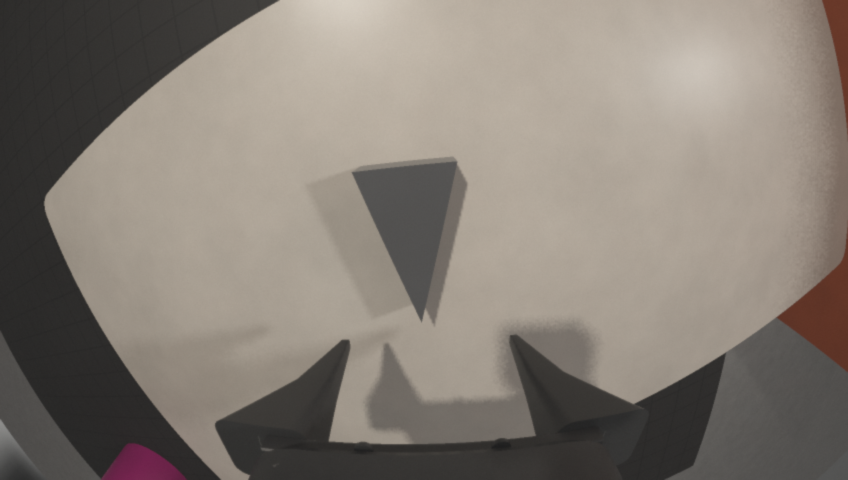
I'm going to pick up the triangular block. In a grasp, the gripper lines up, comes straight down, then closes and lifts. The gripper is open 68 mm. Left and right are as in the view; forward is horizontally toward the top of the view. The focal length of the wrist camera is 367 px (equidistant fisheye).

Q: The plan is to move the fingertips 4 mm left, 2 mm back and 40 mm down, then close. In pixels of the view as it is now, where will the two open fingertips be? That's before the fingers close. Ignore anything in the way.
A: [356, 303] and [485, 300]

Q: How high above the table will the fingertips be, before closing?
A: 7 mm

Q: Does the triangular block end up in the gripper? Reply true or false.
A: true
